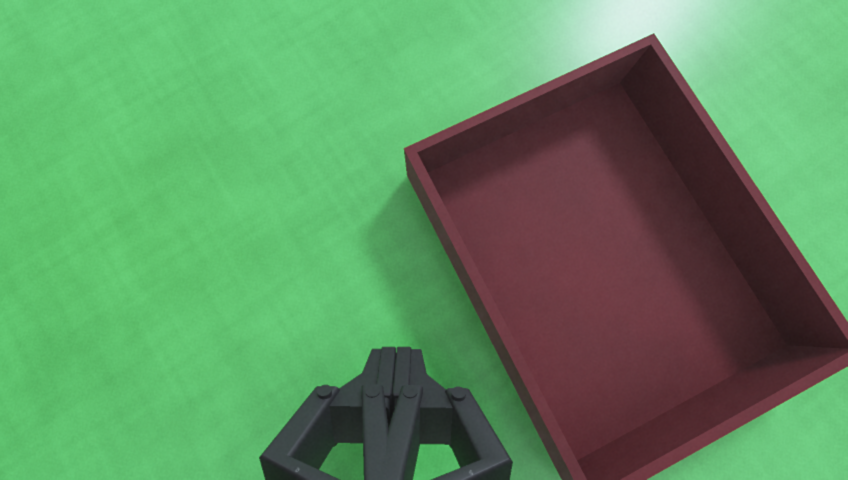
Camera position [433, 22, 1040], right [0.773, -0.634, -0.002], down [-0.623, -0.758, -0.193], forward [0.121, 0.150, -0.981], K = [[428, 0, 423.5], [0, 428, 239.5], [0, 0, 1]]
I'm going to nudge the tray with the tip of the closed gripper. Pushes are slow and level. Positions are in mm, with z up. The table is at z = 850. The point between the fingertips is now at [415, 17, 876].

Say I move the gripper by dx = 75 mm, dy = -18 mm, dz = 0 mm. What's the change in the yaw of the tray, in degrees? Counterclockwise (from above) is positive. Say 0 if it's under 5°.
0

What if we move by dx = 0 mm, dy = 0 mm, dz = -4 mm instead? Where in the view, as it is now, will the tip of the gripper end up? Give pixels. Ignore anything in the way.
[397, 365]

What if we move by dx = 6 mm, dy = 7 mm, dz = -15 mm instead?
[400, 338]

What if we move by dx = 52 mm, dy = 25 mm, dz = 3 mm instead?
[462, 226]

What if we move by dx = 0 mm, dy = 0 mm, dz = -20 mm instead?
[400, 362]
